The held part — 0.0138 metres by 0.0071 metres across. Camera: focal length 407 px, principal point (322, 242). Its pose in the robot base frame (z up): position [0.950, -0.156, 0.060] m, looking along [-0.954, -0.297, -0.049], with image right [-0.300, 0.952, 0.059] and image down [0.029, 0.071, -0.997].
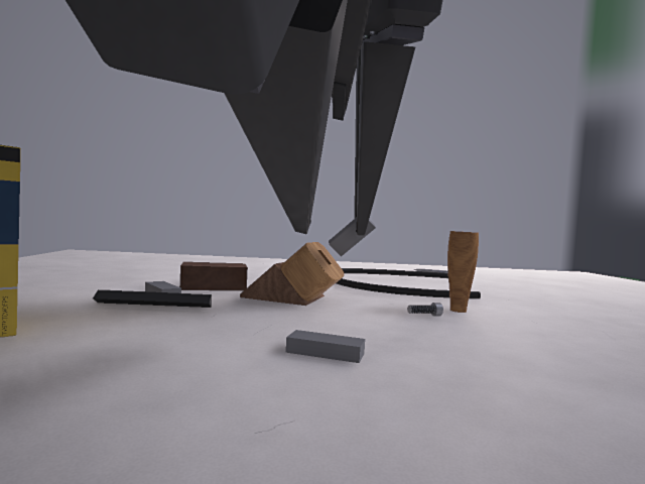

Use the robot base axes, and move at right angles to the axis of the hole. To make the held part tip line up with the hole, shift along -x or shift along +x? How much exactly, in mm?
Unclear from this view: somewhere between 3.0 mm -x and 8.0 mm +x. A closer look or another angle would help.

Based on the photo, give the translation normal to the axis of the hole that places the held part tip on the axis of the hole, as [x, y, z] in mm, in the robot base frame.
[0.0, 0.1, -0.1]

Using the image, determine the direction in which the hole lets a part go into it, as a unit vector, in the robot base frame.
[0.00, -0.73, -0.68]

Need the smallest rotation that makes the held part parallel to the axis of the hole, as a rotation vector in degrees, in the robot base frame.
[0, 0, 0]

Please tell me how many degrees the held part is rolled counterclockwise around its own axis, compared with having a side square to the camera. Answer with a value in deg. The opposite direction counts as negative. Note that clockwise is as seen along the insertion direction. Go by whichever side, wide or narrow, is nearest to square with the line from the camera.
20

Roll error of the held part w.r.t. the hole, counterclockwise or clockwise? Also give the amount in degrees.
counterclockwise, 28°

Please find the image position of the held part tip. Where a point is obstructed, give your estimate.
(334, 248)

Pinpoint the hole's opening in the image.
(324, 257)

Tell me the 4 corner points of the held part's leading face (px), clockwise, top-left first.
(328, 240), (340, 252), (341, 256), (328, 244)

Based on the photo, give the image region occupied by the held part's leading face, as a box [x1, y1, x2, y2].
[328, 240, 341, 256]

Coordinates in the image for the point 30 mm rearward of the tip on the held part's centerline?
(365, 223)

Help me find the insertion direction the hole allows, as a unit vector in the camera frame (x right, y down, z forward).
[-0.74, 0.63, 0.25]

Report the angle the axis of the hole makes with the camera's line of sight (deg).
74°

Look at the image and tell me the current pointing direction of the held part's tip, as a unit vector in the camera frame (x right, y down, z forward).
[-0.74, 0.63, 0.25]

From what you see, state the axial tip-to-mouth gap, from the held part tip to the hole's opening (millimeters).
10.4 mm

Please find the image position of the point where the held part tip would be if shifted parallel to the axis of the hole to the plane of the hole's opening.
(324, 257)
